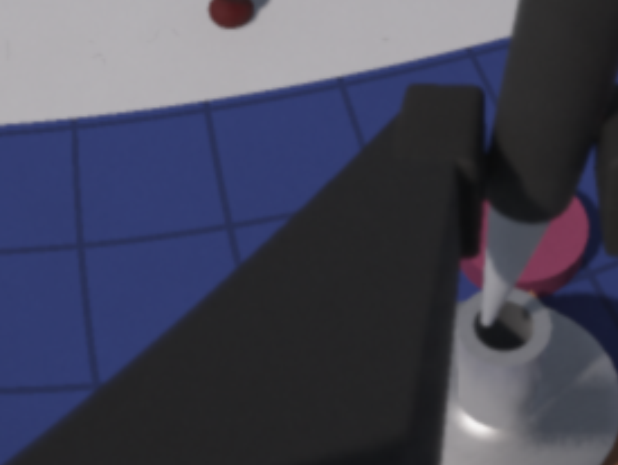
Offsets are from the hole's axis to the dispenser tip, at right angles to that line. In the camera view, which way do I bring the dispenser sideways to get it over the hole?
To the right
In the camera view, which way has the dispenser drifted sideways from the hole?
To the left
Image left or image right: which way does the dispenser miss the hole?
Image left
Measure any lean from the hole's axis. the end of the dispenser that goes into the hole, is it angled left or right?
left
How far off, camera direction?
3.7 mm too close to the camera.
